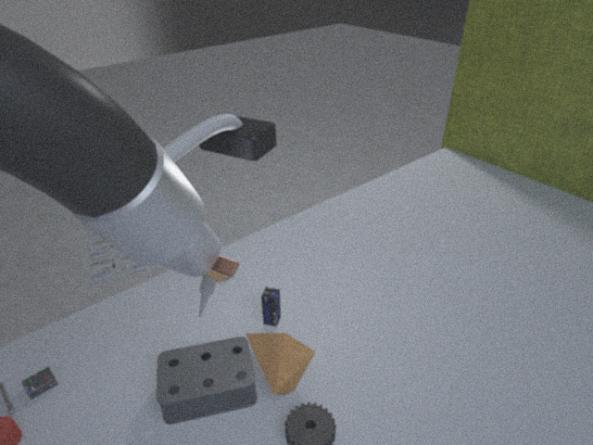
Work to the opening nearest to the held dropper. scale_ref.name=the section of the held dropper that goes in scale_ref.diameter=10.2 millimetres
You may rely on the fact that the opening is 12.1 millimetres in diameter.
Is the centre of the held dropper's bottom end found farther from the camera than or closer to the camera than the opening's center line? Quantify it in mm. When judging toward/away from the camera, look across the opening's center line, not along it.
1.8 mm farther
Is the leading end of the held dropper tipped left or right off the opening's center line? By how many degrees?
19° left
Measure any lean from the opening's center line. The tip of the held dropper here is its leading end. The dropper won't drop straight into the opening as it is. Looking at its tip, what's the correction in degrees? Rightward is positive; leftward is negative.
+19°
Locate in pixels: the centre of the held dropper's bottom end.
[199, 316]
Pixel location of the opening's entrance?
[205, 356]
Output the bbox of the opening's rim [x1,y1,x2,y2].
[200, 352, 211, 360]
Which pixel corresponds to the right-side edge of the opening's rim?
[211, 354]
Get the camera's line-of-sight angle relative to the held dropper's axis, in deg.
47
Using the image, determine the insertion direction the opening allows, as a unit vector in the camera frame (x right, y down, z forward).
[0.02, 0.82, 0.58]
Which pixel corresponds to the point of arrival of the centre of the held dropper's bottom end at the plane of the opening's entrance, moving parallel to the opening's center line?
[207, 354]
